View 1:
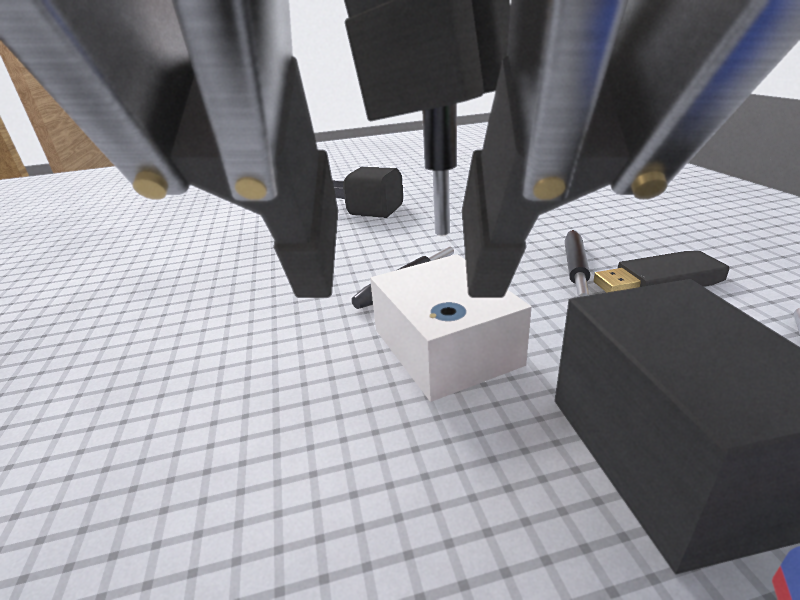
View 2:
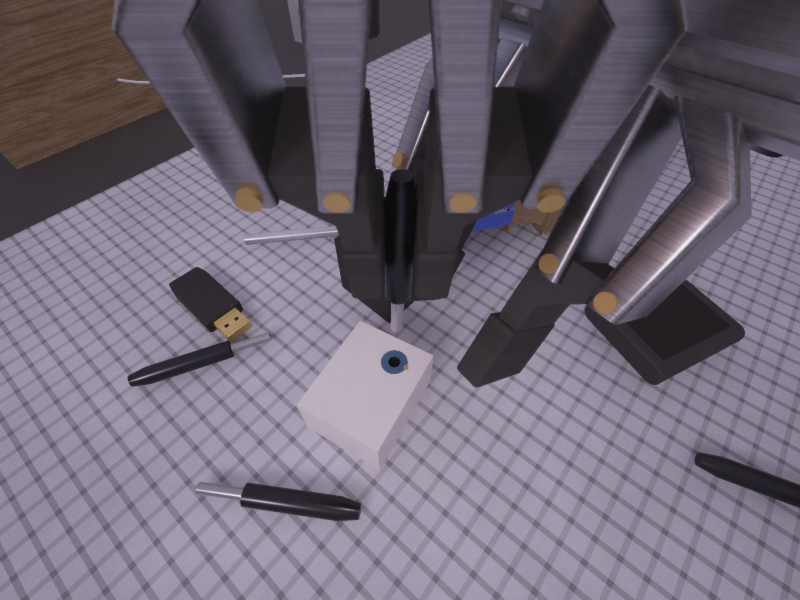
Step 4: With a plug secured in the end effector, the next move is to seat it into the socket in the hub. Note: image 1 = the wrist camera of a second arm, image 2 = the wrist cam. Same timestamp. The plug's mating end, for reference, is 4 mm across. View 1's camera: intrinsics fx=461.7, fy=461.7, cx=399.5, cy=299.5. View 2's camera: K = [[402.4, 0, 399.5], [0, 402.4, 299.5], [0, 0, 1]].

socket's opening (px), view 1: [448, 311]
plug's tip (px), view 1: [442, 234]
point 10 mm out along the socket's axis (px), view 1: [447, 281]
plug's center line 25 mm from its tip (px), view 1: [440, 136]
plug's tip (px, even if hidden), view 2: [396, 328]
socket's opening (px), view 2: [394, 361]
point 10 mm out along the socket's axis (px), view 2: [393, 348]
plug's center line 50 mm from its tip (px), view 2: [400, 209]
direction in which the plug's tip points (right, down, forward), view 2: [-0.03, 0.62, 0.78]
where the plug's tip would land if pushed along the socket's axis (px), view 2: [397, 363]
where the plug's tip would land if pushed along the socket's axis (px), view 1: [444, 312]
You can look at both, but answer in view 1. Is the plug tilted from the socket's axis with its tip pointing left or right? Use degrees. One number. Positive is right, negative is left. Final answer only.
0.2
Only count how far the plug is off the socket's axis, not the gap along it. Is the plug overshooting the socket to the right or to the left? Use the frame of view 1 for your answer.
left
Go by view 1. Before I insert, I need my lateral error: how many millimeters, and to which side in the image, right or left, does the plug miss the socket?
1 mm, left
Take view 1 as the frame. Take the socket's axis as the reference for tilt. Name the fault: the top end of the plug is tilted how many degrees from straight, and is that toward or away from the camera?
1.6 degrees toward the camera
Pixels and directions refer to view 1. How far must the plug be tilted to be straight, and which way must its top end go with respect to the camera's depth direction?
1.6 degrees, top end away from the camera
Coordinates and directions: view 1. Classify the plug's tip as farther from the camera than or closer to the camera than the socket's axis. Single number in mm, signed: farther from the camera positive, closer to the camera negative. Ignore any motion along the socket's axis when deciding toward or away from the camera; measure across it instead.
-1
